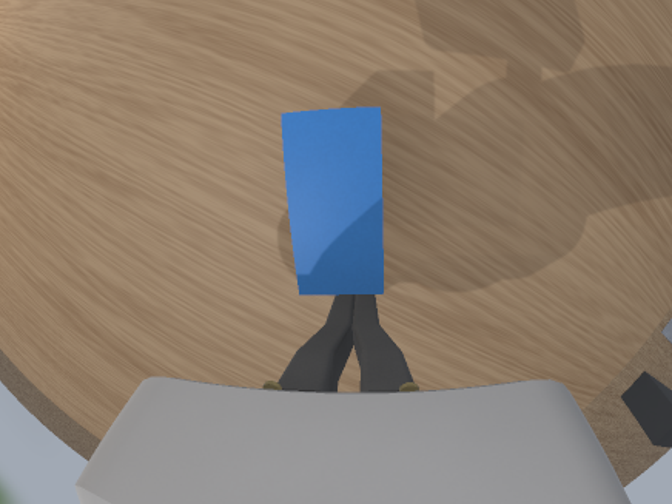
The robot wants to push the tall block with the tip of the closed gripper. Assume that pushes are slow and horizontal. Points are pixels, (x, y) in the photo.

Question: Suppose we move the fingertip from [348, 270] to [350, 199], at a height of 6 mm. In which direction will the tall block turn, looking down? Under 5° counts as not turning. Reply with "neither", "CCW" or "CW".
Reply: neither
